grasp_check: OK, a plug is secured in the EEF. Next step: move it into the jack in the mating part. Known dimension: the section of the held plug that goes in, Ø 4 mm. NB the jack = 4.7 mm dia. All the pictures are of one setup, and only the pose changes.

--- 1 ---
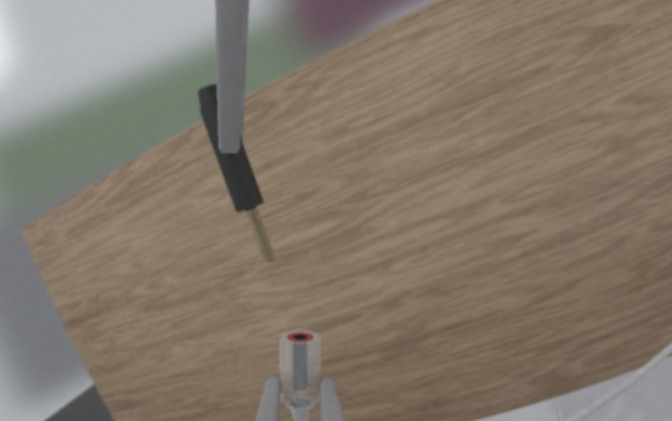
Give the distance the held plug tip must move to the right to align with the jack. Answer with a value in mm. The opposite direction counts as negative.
9.3

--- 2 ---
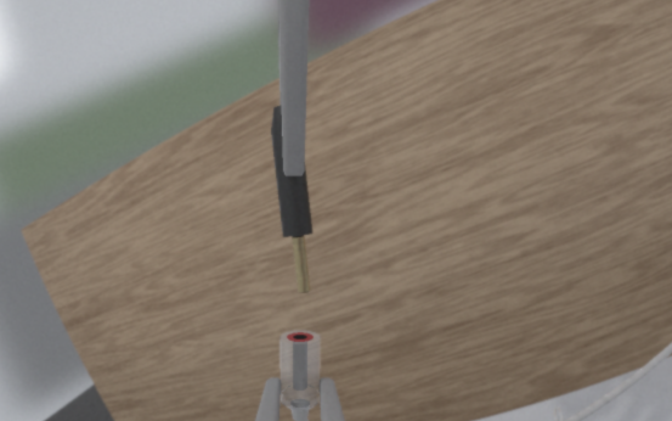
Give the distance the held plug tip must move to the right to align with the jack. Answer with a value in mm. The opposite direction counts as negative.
-1.4

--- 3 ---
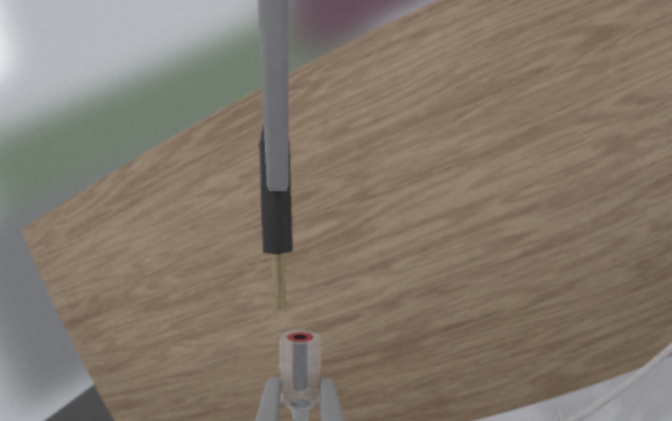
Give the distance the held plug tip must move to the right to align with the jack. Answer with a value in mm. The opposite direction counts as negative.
6.4

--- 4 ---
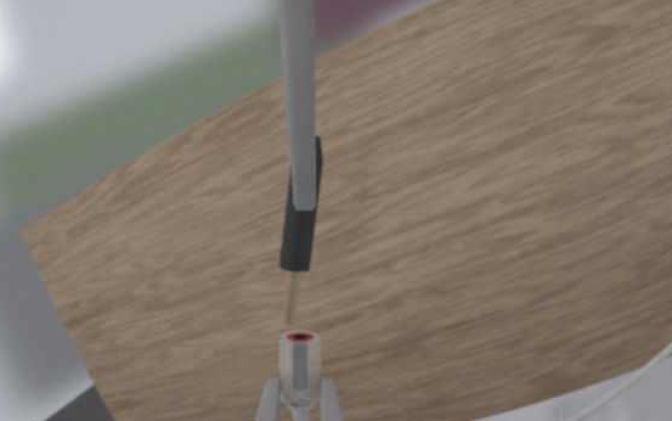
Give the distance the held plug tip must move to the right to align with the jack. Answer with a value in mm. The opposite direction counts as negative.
4.0

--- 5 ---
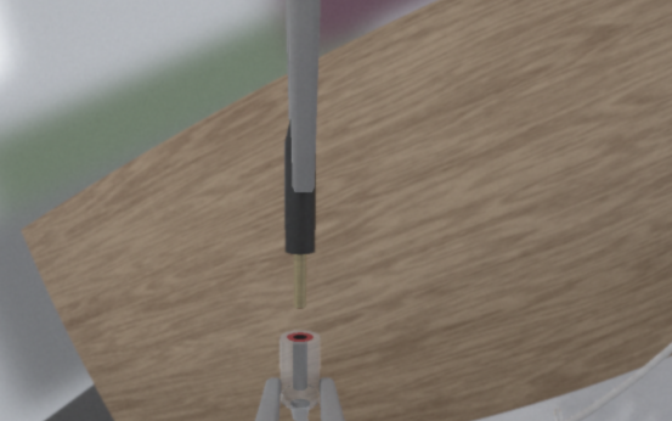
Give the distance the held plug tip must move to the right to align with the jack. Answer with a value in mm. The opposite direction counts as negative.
0.0

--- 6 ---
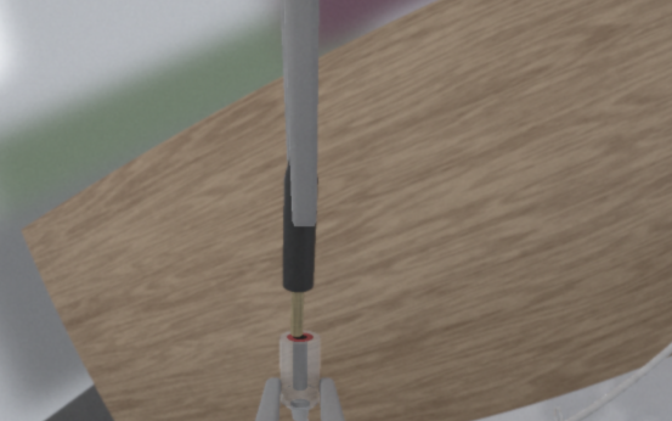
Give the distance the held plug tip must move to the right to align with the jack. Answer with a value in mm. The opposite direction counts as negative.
1.1

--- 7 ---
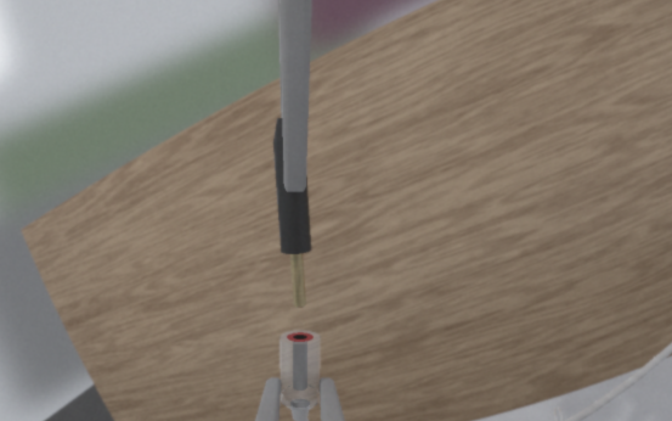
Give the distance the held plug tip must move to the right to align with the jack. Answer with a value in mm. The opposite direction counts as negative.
0.0

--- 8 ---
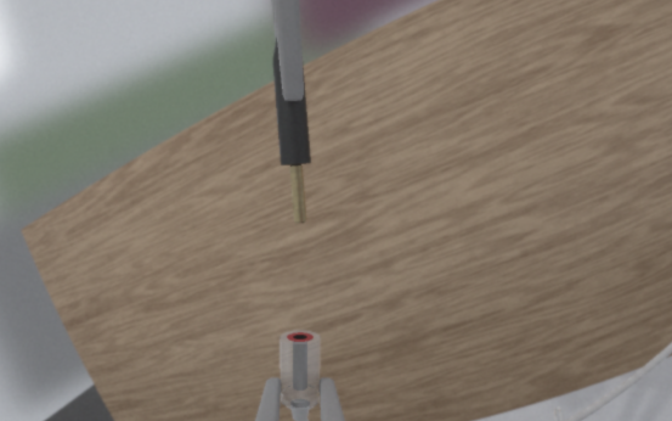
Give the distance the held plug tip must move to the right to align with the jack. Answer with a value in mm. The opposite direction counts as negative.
-0.2
